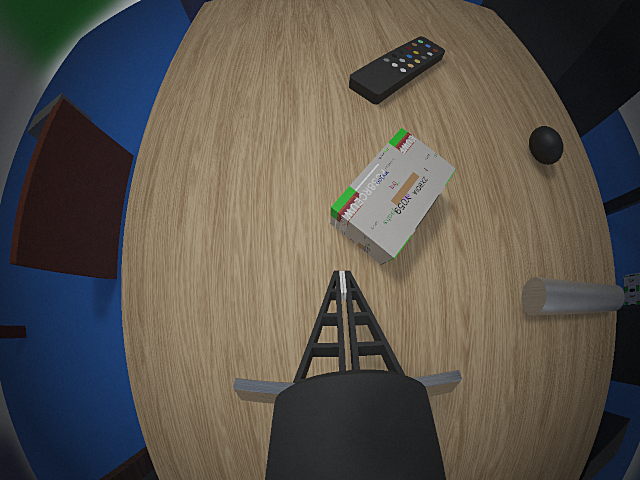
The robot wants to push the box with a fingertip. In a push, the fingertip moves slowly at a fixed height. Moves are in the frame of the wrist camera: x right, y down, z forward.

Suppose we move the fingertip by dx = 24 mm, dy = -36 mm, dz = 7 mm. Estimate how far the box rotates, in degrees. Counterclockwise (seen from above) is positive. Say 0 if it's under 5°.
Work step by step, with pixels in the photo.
The push goes from [341, 274] to [374, 223].
In the photo, it goes mostly up.
The center of mass is at [392, 196]. Projected to the push's height, it's at [395, 193].
The push's line passes through the center of mass.
Pushing up, through the center of mass, slides it with almost no turn.
Answer: 0

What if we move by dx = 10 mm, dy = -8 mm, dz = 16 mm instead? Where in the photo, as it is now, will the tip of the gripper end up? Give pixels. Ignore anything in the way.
[352, 261]

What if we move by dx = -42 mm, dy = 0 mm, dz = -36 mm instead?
[271, 283]

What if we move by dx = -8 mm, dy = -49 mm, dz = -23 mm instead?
[332, 198]

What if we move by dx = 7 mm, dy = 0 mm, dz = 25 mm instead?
[347, 270]
